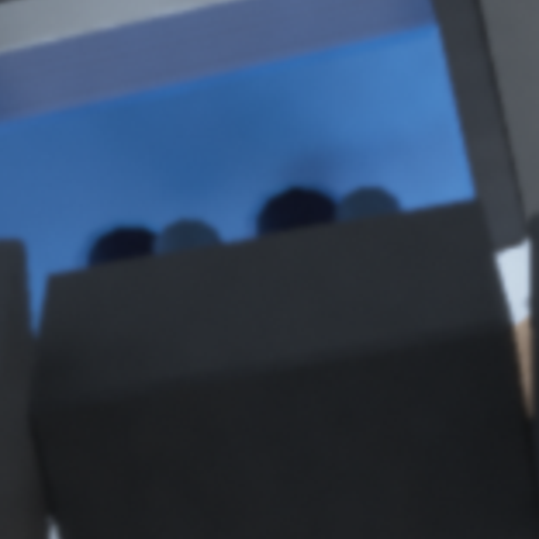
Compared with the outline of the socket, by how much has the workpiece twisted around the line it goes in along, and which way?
Clockwise, 3°.

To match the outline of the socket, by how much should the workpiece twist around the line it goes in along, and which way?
Anticlockwise, 3°.

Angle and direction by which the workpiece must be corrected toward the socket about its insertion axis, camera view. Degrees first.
3° counterclockwise

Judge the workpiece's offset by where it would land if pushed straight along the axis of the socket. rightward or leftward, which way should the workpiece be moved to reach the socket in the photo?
leftward

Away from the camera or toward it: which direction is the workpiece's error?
Toward the camera.

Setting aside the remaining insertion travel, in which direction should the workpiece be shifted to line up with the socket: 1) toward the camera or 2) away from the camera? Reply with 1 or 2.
2

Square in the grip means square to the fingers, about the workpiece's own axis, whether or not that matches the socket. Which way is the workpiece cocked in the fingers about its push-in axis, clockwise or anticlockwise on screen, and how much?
anticlockwise, 8°

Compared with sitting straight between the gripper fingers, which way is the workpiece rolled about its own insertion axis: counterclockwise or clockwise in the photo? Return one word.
counterclockwise
